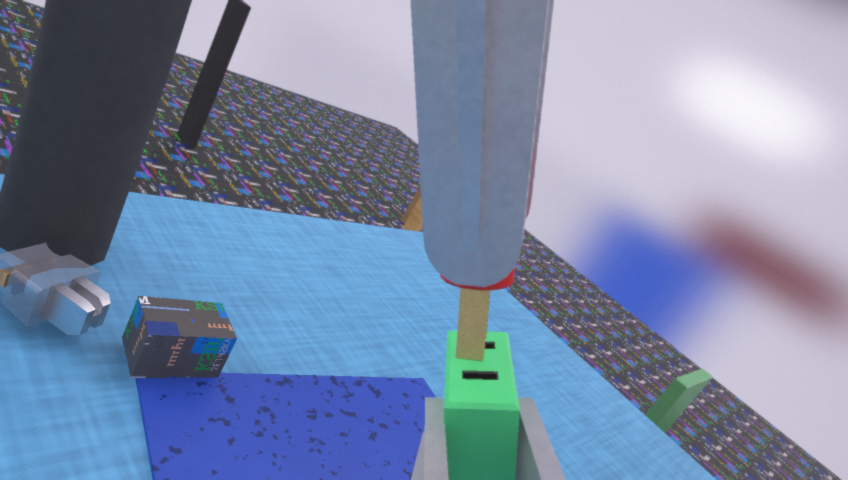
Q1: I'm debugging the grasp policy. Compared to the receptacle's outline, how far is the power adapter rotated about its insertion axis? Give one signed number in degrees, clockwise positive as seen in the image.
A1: 6°
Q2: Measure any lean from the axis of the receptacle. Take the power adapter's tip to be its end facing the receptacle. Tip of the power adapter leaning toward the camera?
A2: Yes
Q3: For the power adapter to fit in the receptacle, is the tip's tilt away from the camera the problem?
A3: No
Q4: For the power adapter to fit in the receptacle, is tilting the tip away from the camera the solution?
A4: Yes
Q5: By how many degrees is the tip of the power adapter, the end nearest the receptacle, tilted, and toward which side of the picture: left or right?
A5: 3° to the left
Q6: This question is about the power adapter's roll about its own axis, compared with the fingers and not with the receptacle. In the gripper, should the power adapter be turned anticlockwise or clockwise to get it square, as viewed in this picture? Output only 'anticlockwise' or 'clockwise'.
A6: clockwise
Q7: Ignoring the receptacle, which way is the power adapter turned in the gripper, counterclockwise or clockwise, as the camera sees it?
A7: It's turned counterclockwise in the gripper.
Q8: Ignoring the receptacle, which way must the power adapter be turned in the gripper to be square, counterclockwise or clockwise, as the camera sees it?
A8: It must be turned clockwise in the gripper.
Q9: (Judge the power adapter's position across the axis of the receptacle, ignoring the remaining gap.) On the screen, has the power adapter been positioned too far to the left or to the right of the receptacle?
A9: It has been positioned too far to the left.
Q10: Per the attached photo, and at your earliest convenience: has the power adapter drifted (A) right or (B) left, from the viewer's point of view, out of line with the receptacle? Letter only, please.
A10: B
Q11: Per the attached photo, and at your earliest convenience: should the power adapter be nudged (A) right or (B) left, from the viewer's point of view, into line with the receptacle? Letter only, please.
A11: A
